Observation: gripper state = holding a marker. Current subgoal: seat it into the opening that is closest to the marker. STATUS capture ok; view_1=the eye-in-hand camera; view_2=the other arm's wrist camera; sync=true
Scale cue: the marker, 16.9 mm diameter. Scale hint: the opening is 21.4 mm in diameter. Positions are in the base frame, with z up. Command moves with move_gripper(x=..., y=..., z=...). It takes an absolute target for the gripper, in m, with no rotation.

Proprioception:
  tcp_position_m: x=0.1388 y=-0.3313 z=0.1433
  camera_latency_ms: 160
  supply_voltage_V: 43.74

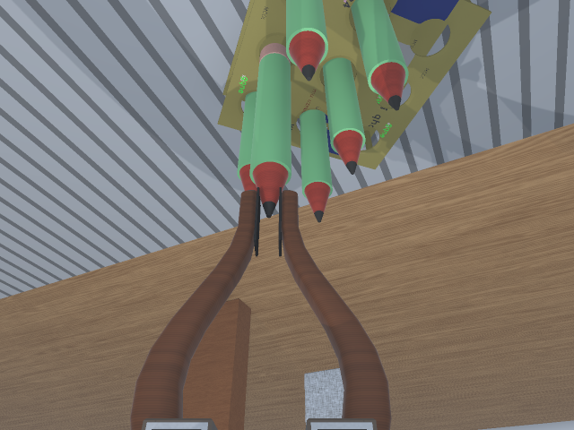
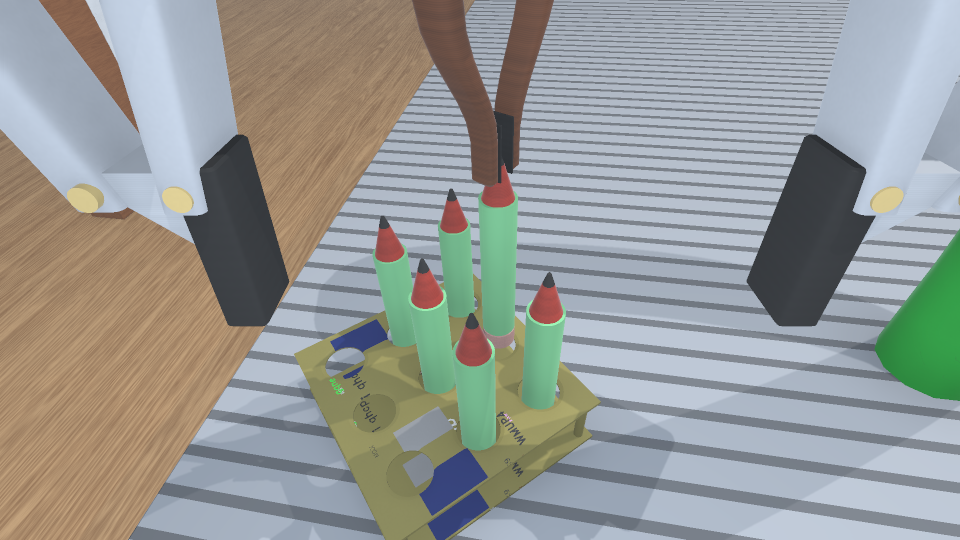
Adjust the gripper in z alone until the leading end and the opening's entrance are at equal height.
move_gripper(x=0.1388, y=-0.3313, z=0.1395)
